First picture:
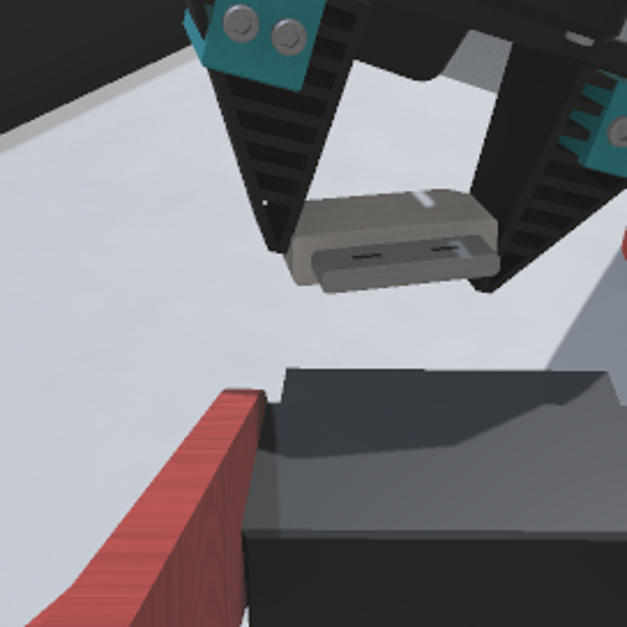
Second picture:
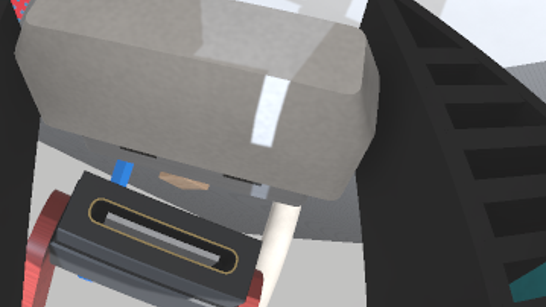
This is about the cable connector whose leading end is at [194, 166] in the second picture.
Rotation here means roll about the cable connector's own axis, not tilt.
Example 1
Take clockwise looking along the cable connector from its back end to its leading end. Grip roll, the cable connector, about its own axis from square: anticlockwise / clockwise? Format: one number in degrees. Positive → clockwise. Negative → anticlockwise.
18
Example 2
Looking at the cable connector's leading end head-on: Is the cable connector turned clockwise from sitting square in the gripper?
no
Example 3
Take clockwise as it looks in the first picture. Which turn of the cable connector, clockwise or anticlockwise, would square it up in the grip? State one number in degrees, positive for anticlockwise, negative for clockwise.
-18
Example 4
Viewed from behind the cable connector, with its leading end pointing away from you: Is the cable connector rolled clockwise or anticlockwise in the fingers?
clockwise
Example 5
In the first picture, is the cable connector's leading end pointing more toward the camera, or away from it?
toward
